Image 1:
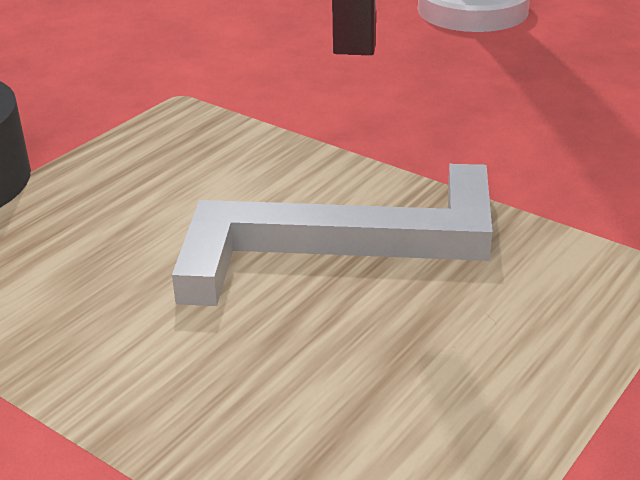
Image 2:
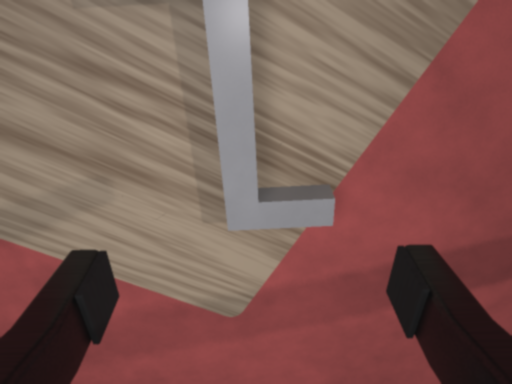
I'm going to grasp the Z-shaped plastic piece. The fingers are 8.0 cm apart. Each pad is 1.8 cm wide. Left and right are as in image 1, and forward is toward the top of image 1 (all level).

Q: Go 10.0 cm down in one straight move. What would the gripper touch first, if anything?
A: Nothing
